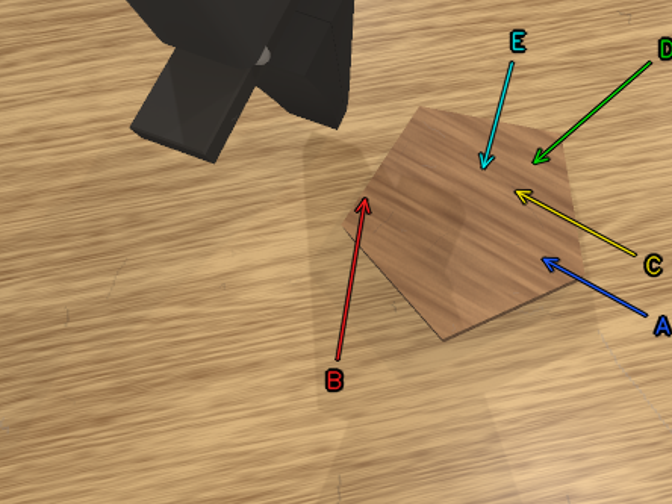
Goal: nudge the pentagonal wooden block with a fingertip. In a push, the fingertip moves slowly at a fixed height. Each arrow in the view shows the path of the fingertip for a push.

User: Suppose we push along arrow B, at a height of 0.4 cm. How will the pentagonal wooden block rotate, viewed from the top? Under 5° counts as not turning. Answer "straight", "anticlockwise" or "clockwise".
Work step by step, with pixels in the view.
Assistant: The push goes from [337, 359] to [365, 199].
In the view, it goes mostly up.
The center of mass is at [469, 218].
The push's line passes left of the center of mass.
Pushing up, left of the center of mass, turns it clockwise.
Answer: clockwise
